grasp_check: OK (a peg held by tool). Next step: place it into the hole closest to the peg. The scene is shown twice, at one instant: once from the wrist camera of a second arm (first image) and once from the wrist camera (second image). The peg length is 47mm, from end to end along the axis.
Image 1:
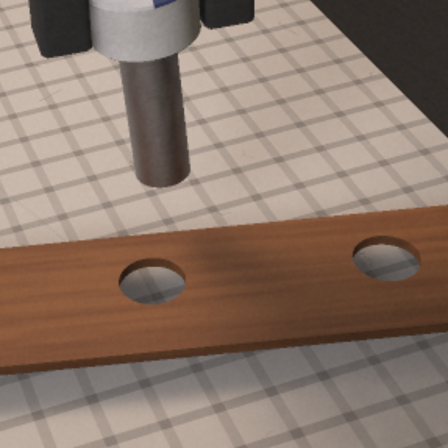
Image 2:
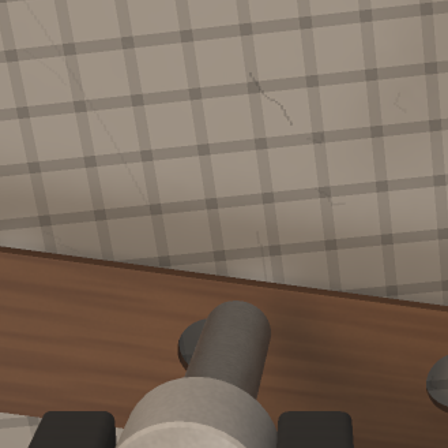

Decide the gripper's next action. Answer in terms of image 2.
Swing the peg's rear end 4.0 degrees to the right, pivoting on its leading end. Shift the peg 4 mm to the left and 16 mm away from the viewer. Then slide it straight in.
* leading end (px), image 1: (162, 170)
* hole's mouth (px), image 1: (152, 280)
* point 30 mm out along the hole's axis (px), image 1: (147, 173)
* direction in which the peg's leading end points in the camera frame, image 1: [0.14, 0.79, 0.59]
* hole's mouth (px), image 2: (213, 350)
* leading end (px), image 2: (237, 331)
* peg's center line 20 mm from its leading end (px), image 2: (219, 390)
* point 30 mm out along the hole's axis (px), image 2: (195, 440)
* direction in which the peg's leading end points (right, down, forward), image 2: [0.09, -0.25, 0.96]
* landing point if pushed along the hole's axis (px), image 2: (244, 286)
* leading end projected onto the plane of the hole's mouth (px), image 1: (165, 233)
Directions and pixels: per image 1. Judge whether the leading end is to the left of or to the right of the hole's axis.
right
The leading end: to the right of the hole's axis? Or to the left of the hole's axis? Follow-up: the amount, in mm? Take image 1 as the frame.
3 mm right
